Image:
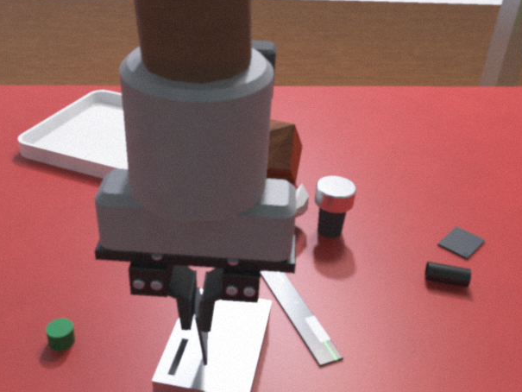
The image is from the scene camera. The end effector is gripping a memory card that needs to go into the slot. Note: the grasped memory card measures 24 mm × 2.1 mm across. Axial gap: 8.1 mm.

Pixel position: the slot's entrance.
(178,356)

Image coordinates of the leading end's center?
(206,348)

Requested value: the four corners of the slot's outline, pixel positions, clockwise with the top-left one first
(182,338), (188,339), (174,375), (167,374)

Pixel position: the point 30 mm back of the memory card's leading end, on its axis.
(197,305)

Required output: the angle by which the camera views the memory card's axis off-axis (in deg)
47°

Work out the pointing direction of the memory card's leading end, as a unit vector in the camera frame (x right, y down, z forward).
[0.10, 0.87, 0.48]

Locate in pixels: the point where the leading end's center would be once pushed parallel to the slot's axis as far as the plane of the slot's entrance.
(206,359)

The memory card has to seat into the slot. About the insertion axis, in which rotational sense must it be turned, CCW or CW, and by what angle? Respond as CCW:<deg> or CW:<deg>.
CW:14

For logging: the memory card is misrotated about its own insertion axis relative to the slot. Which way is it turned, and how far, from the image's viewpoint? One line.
counterclockwise 14 degrees

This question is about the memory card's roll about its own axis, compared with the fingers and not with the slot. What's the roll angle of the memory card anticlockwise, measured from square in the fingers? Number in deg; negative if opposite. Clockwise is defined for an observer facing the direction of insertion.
6

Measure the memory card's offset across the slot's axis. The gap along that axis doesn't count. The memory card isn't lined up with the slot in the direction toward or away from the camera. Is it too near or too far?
Too near

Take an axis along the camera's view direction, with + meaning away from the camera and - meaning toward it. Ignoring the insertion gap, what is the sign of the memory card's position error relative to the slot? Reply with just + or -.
-

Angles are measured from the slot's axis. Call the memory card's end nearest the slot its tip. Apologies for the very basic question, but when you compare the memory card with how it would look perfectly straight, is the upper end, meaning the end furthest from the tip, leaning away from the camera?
Yes

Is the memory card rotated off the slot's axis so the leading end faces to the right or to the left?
right

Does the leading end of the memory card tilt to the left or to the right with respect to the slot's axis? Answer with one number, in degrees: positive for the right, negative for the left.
9
